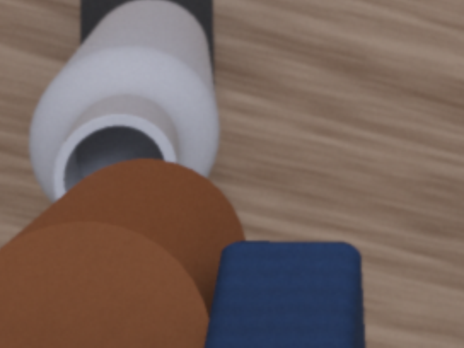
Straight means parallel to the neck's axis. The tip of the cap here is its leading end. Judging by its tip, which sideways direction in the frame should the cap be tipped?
Left
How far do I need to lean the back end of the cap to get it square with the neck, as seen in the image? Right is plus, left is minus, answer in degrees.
9°
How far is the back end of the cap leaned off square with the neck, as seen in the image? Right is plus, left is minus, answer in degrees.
-9°
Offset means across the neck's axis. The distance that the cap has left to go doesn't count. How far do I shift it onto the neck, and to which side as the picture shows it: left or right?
4.0 mm to the left
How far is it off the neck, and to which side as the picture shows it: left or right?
4.0 mm to the right
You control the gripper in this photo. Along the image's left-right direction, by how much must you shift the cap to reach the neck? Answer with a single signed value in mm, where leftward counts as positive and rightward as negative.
+4.0 mm
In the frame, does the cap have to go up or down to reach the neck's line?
It has to go up in the frame.
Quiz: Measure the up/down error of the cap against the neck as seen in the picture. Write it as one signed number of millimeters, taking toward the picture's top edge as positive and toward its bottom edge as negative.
-1.9 mm
